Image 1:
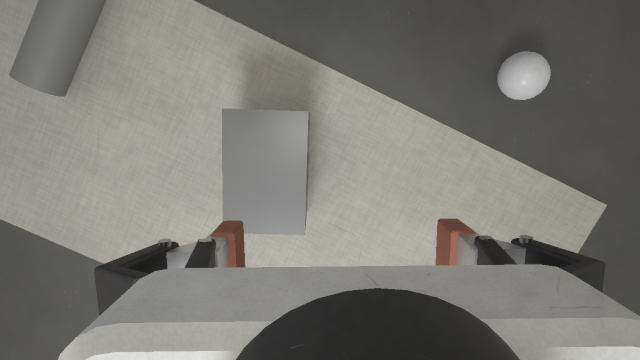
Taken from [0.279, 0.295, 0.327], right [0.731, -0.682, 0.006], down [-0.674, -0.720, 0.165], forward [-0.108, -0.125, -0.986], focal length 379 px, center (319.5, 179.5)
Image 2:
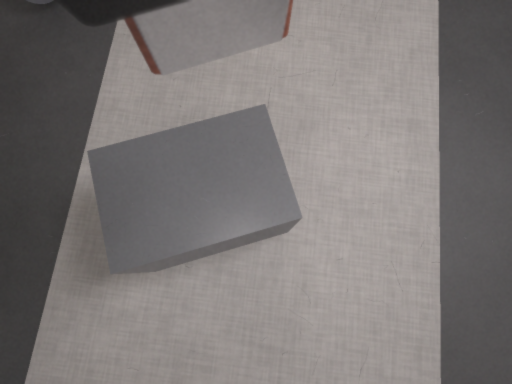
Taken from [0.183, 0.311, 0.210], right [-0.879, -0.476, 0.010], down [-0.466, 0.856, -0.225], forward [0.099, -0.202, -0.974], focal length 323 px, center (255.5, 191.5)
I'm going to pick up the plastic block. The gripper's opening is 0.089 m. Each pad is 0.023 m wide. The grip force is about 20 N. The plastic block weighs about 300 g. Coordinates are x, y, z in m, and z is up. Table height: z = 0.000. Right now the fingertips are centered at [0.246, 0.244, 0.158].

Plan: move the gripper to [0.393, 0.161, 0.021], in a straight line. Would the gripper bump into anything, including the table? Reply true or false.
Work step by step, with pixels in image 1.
Path of the gripper's tip: [340, 246] to [534, 141]
Height above the table: 0.158 m to 0.021 m
Nothing is in the way.
Answer: false

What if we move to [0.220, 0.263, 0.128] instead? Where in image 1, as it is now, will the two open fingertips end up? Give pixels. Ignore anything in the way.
[196, 235] and [360, 234]

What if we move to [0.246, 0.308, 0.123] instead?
[171, 140] and [337, 139]

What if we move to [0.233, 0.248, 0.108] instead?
[240, 227] and [389, 225]

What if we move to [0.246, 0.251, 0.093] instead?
[256, 204] and [397, 203]
